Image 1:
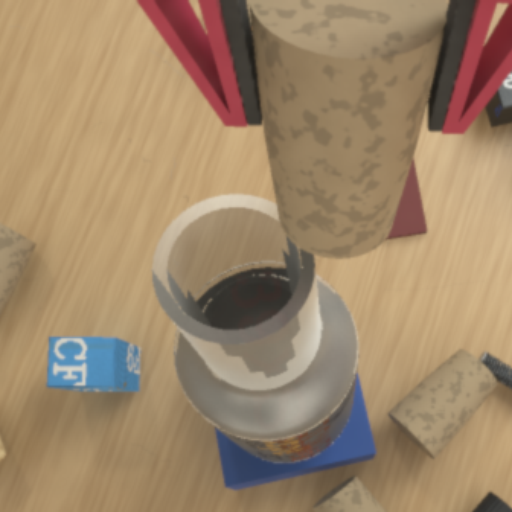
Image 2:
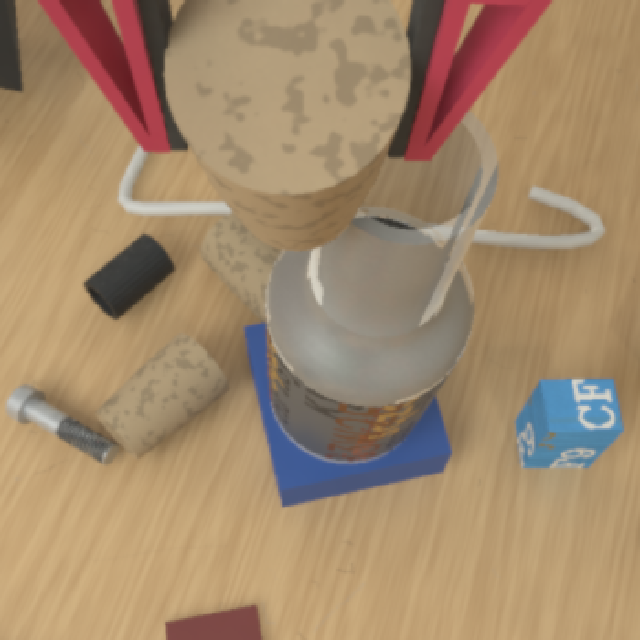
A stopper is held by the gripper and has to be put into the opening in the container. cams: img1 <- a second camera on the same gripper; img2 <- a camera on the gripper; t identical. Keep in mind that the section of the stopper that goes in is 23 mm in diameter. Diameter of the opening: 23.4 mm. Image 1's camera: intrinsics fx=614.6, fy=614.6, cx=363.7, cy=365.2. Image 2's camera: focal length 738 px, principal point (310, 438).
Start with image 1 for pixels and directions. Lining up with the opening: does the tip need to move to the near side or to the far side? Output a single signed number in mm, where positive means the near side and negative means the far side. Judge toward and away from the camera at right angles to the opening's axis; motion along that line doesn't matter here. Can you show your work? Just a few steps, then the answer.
Image 1: tip at (336, 215), opening at (234, 266)
Image 2: tip at (296, 184), opening at (409, 163)
Let g be the gap along the axis, d the offset away from image 1's camera, and s the offset to the right in image 1
s ≈ 19.1 mm
In image 1 it looks 2.2 mm out along the axis: 0.42 g + 0.89 d - 0.18 s = 2.2
In image 2 it looks -6.8 mm out along the axis: 0.59 g - 0.72 d - 0.37 s = -6.8
Solving: g = 5.2 mm, d = 3.9 mm
=> 3.9
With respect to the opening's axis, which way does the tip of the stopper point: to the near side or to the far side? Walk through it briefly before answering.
Tip at (336, 215)
30 mm back along its center line: (346, 49)
If it were straight, that would be at (335, 99)
The difference has a component of 54.1 px to the far side
At about 6.73 px/mm, that's 54.1 / 6.73 = 8.0 mm
Its back end leans asin(8.0 / 30) = 15° that way, so its tip points to the near side
=> near side
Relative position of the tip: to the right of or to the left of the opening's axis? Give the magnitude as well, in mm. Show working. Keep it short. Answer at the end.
Tip at (336, 215), opening at (234, 266)
Gap along the axis ≈ 5.2 mm
Pushed straight in, it lands at (336, 229)
Its miss has a component of 107.5 px right
Scale that way ≈ 5.62 px/mm
Offset = 107.5 / 5.62 = 19.1 mm
=> 19.1 mm right
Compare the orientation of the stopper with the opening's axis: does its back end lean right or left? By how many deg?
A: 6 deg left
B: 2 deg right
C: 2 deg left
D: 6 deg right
D
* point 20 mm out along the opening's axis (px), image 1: (211, 211)
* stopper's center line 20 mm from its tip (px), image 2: (292, 133)
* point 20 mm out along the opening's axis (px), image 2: (435, 71)
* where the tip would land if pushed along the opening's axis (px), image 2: (295, 203)
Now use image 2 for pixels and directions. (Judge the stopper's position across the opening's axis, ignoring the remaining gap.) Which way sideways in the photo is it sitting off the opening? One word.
left
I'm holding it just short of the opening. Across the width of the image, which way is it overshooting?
To the left.
